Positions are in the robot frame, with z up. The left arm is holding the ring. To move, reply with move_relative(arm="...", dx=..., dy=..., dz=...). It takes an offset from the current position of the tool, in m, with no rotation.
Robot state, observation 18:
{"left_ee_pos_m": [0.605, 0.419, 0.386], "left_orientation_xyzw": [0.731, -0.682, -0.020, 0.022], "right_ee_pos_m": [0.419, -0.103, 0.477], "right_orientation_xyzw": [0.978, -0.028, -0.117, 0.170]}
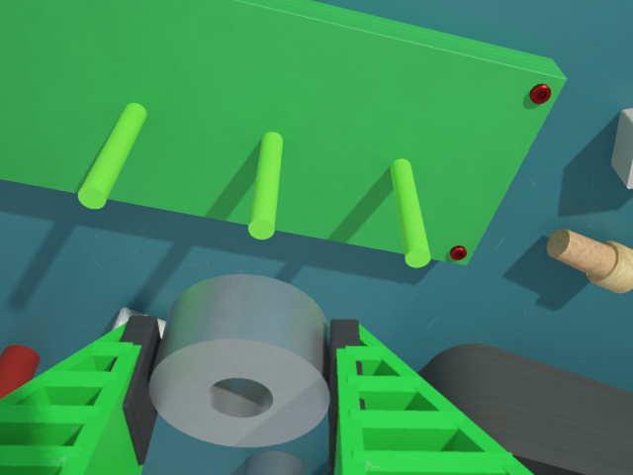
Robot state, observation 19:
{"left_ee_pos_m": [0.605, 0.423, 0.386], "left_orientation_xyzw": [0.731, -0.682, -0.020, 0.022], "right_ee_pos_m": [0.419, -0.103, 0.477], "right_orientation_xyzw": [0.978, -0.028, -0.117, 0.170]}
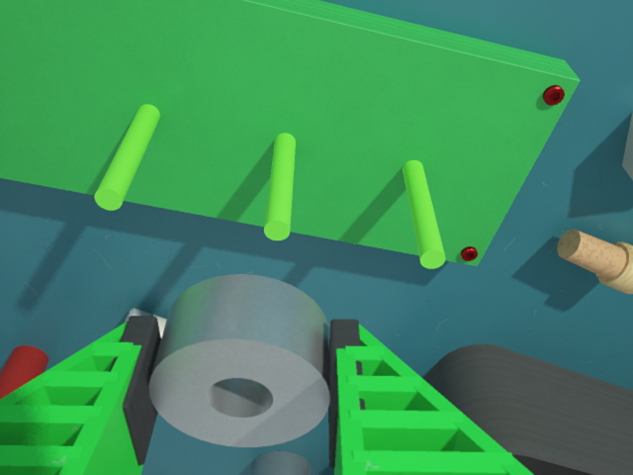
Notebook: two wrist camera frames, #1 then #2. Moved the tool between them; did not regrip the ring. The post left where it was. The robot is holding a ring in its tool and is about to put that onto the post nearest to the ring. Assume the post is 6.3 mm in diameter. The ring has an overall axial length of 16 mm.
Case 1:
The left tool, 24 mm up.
move_relative(arm="left", dx=0.000, dy=0.000, dz=0.024)
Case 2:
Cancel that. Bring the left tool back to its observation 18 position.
move_relative(arm="left", dx=0.000, dy=-0.004, dz=0.000)
